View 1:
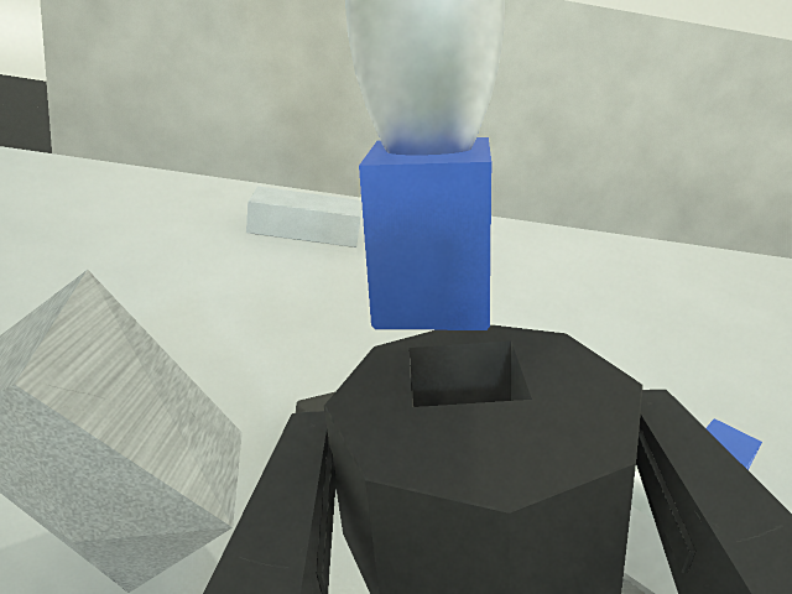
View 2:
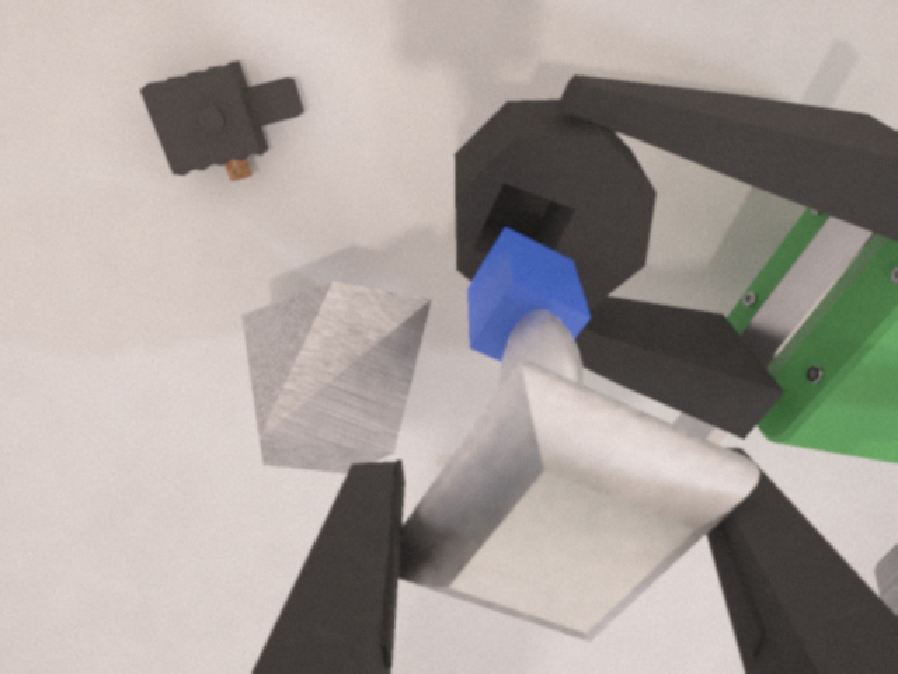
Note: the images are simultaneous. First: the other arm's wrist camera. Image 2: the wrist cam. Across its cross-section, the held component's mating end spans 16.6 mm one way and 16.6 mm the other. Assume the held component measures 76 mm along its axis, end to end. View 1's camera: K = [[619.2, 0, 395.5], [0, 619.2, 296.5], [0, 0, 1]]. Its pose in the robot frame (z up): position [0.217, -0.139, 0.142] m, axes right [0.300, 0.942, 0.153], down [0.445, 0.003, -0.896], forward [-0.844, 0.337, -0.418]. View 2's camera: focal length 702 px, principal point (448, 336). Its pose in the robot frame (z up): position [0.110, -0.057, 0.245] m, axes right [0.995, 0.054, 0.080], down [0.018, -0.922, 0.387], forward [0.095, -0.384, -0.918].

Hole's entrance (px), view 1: (465, 371)
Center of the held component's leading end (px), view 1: (433, 305)
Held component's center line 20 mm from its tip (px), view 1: (429, 176)
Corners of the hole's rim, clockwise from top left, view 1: (409, 347), (511, 340), (531, 399), (411, 407)
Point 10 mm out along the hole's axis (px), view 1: (463, 315)
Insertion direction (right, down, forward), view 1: [0.08, 0.90, 0.42]
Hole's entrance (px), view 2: (523, 230)
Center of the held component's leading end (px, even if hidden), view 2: (519, 273)
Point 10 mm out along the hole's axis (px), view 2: (527, 251)
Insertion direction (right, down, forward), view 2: [0.00, -0.58, 0.82]
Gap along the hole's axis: 12.0 mm
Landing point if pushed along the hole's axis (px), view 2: (514, 246)
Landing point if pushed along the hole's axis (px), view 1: (437, 373)
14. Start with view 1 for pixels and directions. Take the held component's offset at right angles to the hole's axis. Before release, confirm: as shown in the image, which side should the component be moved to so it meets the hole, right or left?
Right
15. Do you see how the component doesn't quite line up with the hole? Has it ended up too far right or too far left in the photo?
It's ended up too far left.
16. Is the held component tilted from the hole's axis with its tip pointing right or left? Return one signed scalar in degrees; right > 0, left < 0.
-1
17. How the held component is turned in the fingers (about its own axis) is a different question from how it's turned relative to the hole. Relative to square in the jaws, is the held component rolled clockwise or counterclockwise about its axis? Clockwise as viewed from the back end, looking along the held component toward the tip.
Clockwise
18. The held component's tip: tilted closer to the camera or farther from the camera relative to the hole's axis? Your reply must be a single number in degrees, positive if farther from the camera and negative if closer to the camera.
-1
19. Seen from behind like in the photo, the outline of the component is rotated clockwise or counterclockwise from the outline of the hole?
clockwise
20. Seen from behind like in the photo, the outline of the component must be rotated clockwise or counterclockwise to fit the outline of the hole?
counterclockwise
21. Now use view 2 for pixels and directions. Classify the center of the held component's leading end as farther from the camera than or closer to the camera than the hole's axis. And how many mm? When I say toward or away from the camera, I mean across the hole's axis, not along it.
3.8 mm farther
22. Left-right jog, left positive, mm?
-2.5 mm
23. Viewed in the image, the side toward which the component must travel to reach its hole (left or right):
Right
